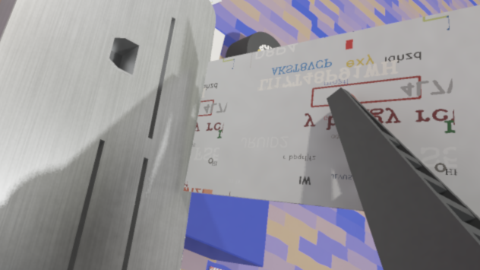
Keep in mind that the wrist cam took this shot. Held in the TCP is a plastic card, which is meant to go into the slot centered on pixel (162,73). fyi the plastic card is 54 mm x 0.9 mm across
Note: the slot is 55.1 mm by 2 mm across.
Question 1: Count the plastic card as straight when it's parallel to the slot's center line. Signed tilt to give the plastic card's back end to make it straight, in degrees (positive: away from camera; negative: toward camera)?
-6°
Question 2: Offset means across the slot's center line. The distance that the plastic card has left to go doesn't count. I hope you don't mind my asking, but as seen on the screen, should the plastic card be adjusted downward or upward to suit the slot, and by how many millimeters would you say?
Upward, 22.6 mm
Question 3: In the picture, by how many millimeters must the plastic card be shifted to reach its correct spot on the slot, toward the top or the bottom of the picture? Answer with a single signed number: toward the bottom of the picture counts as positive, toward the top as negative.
-22.6 mm
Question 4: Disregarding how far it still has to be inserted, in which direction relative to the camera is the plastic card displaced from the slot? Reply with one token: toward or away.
away
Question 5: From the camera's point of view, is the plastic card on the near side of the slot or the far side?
The far side.
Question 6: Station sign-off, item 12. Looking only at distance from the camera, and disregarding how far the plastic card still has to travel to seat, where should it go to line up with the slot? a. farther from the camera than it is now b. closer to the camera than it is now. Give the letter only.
b
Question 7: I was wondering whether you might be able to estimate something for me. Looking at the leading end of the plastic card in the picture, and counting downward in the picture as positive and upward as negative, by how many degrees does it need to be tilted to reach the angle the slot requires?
+9°
